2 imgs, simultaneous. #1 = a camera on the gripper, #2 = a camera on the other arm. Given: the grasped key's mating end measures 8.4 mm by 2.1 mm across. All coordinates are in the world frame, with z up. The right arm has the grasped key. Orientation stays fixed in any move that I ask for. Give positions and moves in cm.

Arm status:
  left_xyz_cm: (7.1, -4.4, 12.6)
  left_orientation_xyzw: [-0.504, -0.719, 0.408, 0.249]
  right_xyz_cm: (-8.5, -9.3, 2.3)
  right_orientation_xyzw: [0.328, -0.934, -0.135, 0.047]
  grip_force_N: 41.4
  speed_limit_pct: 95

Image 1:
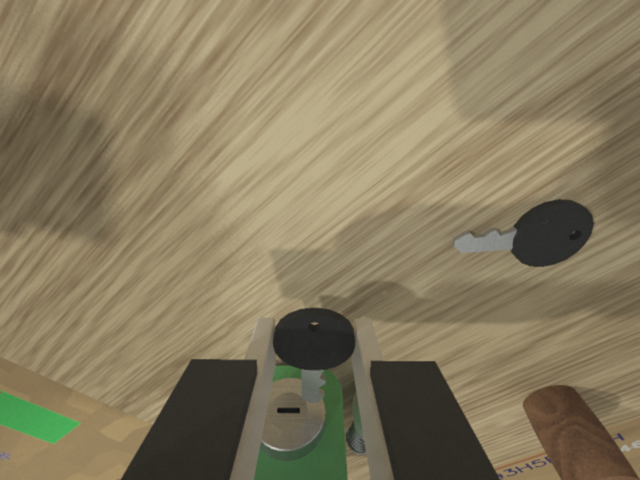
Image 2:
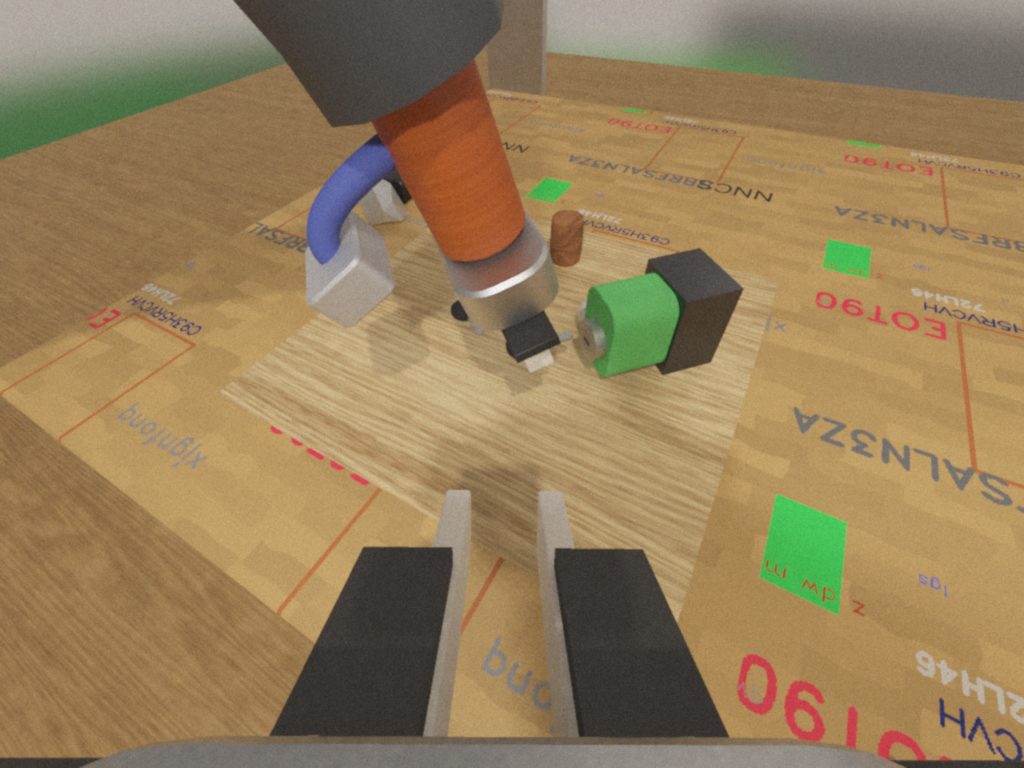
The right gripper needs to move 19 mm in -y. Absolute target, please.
(-8.5, -11.2, 2.3)

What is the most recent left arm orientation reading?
[-0.504, -0.719, 0.408, 0.249]
